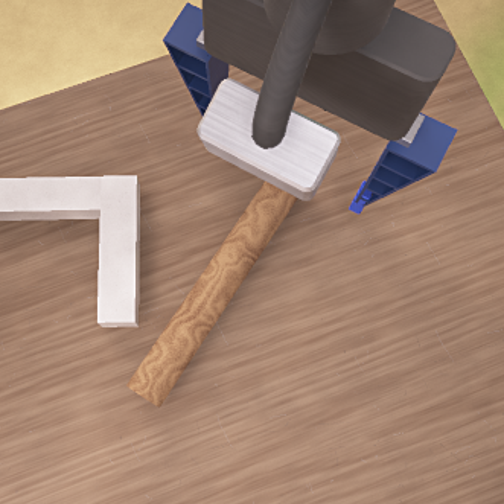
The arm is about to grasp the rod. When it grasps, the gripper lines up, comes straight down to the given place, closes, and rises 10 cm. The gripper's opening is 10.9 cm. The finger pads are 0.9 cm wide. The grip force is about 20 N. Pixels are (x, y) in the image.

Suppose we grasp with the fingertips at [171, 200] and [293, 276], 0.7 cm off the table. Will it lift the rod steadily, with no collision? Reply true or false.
true
